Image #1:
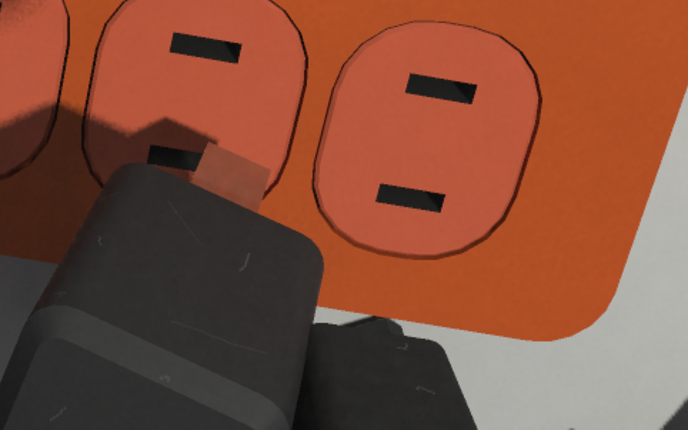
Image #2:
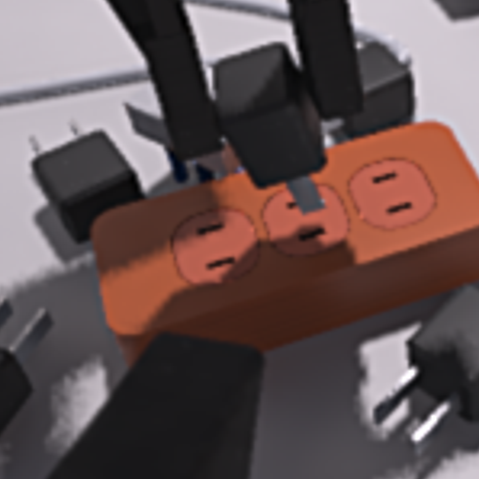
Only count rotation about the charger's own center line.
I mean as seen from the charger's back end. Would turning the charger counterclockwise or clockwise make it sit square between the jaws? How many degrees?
Counterclockwise, 10 degrees

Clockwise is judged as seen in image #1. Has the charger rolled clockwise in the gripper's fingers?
Yes

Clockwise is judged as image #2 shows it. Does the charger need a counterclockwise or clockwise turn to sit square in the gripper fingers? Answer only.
Counterclockwise
